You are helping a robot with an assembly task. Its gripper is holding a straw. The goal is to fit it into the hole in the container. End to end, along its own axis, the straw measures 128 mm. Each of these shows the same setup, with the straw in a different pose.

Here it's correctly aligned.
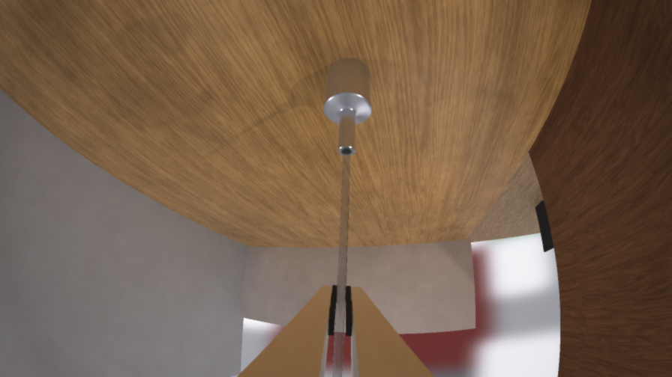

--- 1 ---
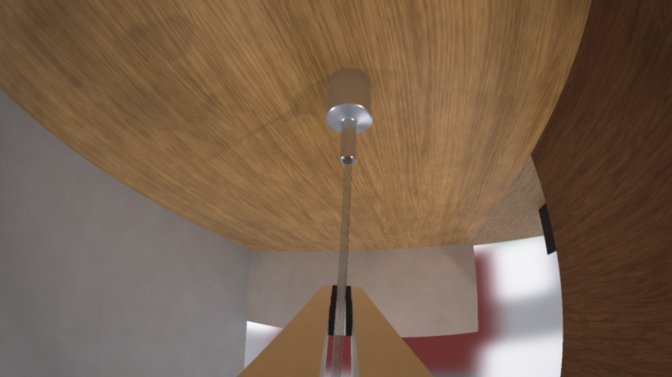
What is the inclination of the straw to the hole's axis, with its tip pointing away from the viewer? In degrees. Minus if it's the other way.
2
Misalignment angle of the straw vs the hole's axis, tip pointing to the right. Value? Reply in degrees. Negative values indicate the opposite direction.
1
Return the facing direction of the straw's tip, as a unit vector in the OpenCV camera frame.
[0.06, -0.88, 0.48]

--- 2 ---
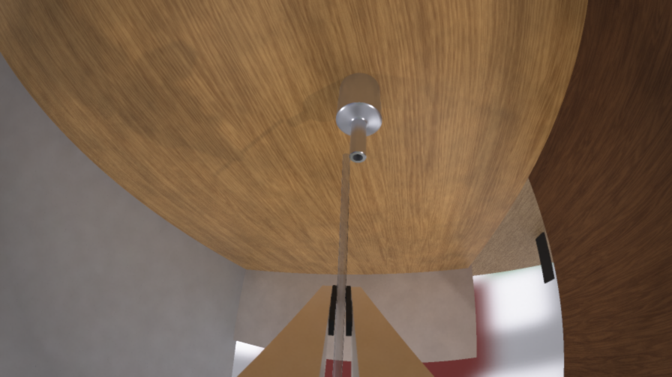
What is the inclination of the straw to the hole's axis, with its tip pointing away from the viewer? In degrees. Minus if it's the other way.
-8
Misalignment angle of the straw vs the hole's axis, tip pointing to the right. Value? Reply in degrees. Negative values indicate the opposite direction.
-2
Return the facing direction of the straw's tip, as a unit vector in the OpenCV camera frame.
[0.05, -0.90, 0.44]

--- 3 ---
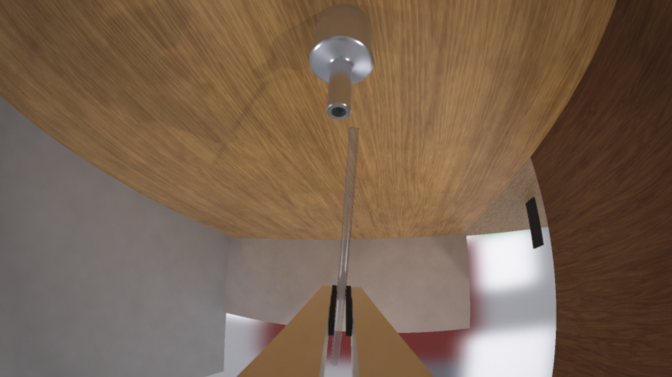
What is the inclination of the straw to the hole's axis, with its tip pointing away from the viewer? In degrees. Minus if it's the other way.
-29
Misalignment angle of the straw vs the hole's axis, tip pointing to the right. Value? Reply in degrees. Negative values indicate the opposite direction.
2
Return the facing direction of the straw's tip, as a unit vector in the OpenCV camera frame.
[0.07, -0.99, -0.10]

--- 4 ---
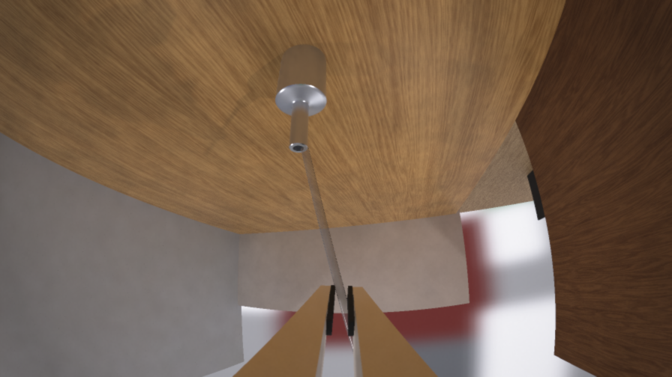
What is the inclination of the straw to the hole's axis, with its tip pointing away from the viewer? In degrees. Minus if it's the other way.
-3
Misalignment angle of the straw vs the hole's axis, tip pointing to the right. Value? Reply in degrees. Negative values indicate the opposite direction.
-13
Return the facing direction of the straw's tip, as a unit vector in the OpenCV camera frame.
[-0.25, -0.93, 0.27]

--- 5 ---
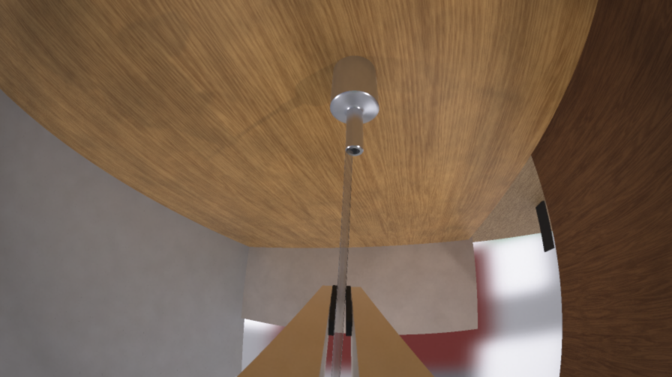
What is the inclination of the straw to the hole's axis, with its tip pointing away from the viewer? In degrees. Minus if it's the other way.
-3
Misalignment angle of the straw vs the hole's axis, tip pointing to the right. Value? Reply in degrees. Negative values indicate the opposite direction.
1
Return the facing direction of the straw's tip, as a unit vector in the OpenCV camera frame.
[0.06, -0.92, 0.39]

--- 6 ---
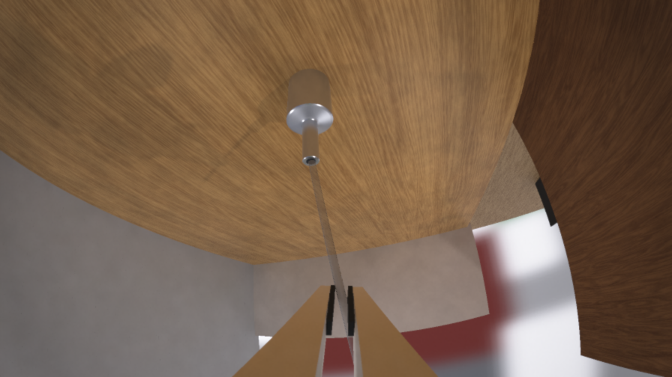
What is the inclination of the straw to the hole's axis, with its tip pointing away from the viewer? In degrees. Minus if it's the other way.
2
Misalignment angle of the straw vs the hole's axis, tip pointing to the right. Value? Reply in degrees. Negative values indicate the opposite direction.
-8
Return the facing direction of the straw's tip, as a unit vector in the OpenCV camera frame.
[-0.22, -0.85, 0.48]

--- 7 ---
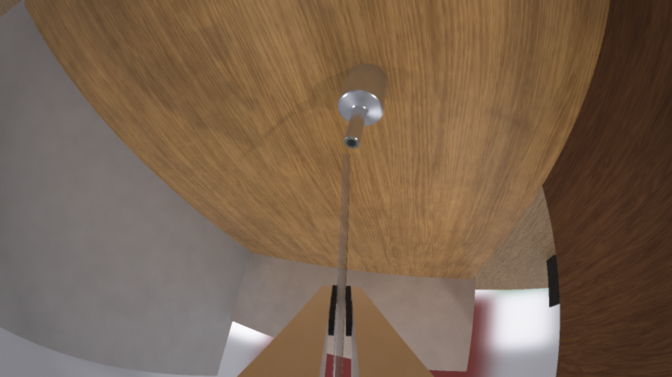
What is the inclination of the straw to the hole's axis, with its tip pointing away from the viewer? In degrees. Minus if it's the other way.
-6
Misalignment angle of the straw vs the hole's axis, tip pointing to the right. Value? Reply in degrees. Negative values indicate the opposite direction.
-11
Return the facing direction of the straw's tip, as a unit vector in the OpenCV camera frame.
[0.05, -0.90, 0.44]
